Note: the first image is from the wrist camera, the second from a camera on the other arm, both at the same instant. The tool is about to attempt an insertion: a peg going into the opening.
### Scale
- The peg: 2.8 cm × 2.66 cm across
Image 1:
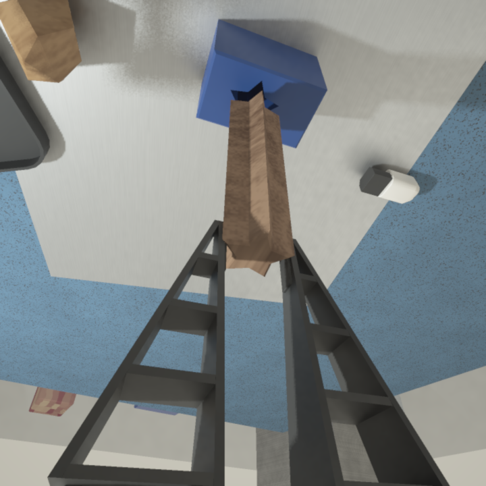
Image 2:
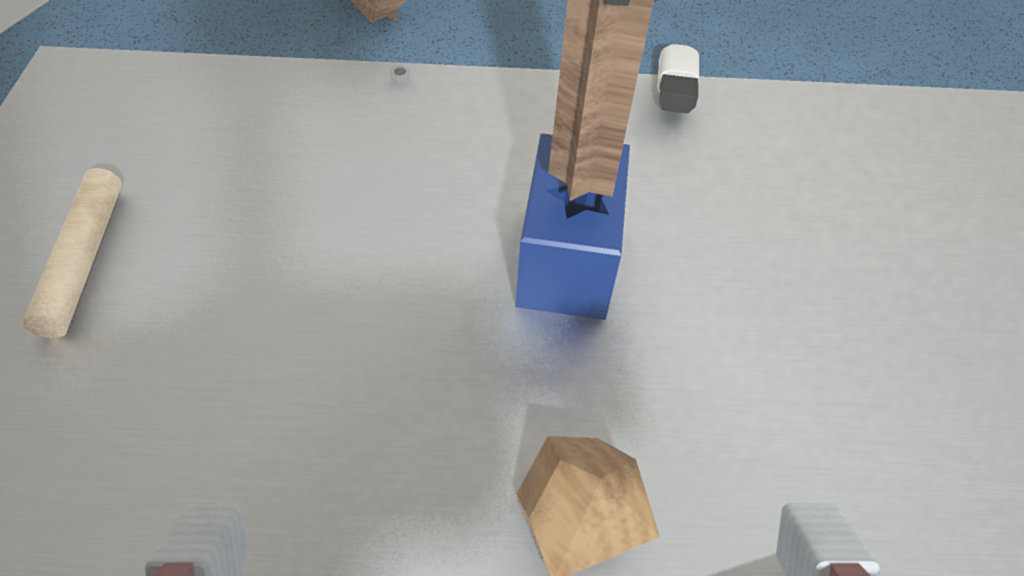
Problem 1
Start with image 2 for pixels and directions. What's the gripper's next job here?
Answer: It's lined up and straight, so push it straight in.
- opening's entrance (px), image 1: [252, 105]
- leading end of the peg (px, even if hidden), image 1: [252, 114]
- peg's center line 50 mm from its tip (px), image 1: [253, 170]
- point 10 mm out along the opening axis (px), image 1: [252, 114]
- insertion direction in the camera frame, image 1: [0.00, -0.76, 0.65]
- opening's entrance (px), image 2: [581, 195]
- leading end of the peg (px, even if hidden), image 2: [584, 179]
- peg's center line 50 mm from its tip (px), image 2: [600, 78]
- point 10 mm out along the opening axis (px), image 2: [584, 178]
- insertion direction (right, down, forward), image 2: [-0.04, 0.61, 0.79]
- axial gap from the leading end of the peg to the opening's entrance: 9 mm
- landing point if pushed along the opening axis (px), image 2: [581, 195]
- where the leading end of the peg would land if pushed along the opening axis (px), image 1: [252, 105]
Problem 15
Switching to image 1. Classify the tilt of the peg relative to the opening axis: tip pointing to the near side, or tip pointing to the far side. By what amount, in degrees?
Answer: 0 degrees
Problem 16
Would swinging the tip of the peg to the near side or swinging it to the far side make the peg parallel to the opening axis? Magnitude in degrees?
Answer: 0 degrees
